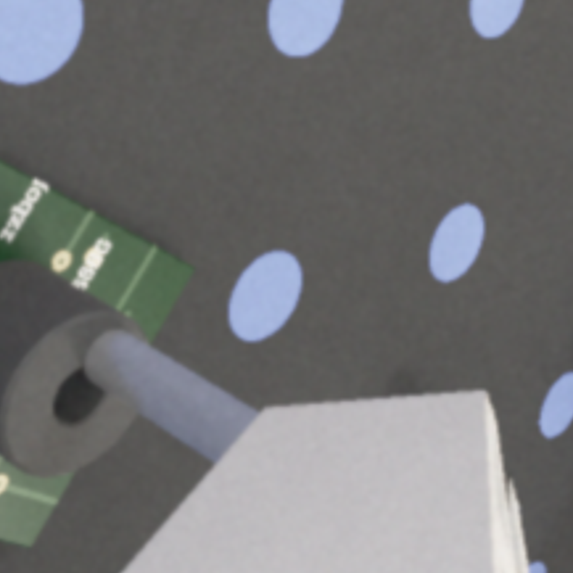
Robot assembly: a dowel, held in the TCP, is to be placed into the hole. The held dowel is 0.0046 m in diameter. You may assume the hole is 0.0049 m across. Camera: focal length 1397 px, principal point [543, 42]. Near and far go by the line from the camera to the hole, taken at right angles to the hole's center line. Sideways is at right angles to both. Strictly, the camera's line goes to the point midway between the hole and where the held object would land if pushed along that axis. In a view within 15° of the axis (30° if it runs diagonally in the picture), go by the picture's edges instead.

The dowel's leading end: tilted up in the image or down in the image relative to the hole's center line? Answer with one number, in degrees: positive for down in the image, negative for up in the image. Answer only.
0
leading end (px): [108, 356]
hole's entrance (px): [81, 395]
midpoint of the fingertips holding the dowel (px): [395, 460]
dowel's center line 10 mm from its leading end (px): [187, 406]
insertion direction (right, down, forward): [-0.79, -0.26, 0.56]
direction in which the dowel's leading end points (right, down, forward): [-0.78, -0.26, 0.56]
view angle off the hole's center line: 46 degrees
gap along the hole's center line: 0 mm
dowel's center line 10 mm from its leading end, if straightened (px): [187, 406]
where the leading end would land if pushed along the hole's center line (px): [107, 355]
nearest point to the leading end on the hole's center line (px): [82, 396]
